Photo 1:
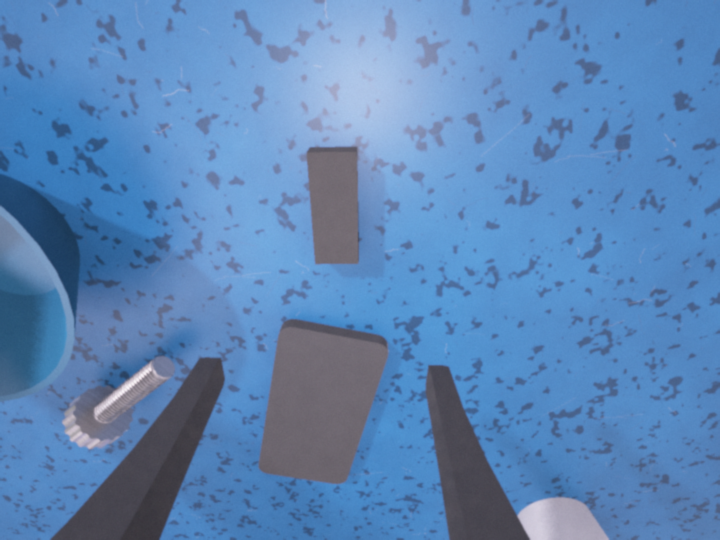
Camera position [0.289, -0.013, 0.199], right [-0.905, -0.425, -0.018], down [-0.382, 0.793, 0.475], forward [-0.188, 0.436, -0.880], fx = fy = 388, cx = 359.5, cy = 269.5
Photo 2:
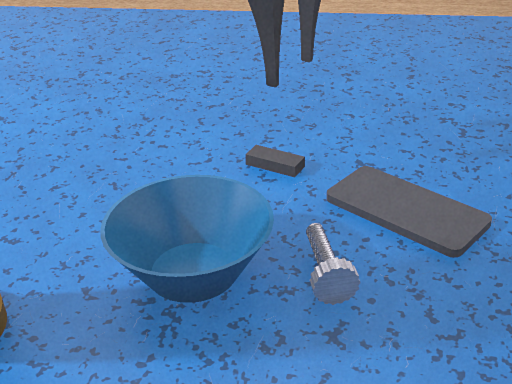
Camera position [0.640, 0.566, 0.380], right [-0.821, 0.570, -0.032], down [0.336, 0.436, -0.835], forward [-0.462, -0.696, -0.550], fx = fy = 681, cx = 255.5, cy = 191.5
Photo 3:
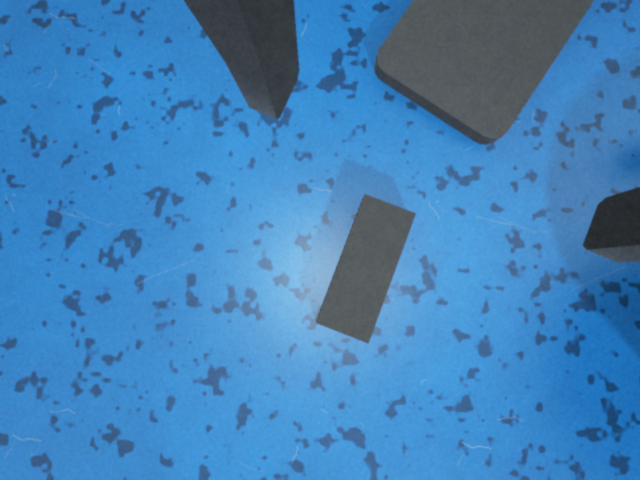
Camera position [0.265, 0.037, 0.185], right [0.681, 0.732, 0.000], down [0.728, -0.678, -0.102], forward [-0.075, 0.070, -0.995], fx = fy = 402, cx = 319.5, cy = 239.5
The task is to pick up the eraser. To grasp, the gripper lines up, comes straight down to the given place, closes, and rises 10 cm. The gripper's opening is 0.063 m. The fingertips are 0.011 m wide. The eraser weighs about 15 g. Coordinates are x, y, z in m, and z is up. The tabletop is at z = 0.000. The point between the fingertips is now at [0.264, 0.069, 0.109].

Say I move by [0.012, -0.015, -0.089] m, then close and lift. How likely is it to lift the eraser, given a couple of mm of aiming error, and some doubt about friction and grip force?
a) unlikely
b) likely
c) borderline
a
